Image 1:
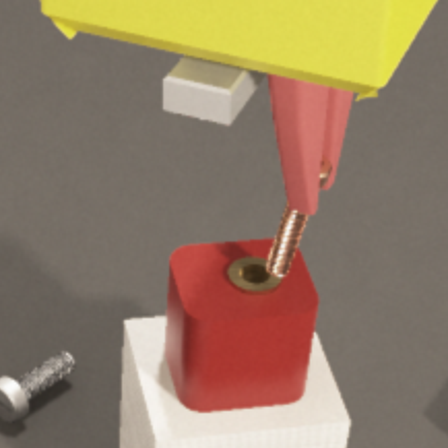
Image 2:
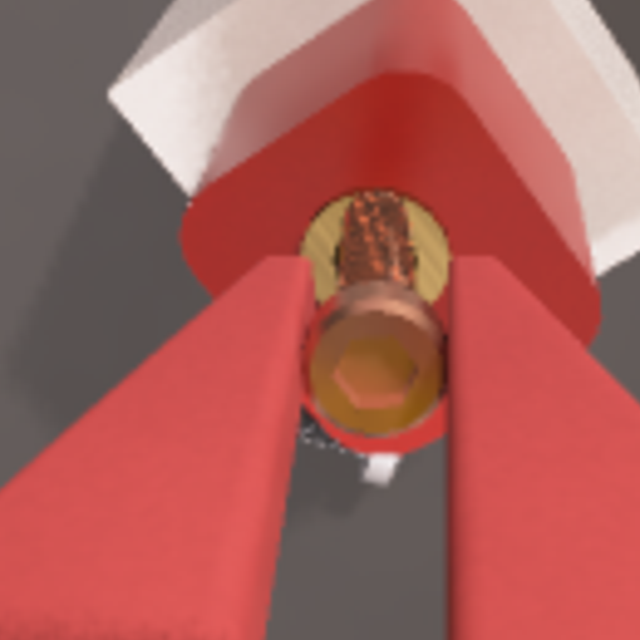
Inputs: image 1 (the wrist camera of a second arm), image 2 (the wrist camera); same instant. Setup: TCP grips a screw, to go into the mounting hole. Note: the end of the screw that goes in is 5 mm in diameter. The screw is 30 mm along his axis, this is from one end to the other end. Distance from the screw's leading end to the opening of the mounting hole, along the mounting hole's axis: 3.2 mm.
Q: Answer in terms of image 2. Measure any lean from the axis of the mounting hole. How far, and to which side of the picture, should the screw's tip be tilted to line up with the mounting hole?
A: 2° to the right
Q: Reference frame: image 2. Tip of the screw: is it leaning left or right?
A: Left.
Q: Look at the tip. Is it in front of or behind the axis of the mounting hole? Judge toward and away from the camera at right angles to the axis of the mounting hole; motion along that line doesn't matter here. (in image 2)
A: in front
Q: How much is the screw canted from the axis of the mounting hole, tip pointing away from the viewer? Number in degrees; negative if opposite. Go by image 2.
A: 10
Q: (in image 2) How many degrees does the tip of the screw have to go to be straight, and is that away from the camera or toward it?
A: 10°, toward the camera
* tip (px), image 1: (277, 269)
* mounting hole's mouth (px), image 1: (255, 273)
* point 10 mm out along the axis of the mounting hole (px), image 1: (259, 235)
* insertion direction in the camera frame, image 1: [-0.05, 0.72, 0.70]
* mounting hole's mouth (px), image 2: (375, 261)
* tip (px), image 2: (376, 222)
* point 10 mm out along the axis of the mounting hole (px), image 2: (368, 325)
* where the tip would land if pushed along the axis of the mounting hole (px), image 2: (378, 204)
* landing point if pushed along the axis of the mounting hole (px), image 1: (275, 281)
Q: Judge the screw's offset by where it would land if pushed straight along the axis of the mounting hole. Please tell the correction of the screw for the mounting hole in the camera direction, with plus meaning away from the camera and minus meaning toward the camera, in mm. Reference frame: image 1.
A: +1.7 mm
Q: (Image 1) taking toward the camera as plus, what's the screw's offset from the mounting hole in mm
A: +1.7 mm
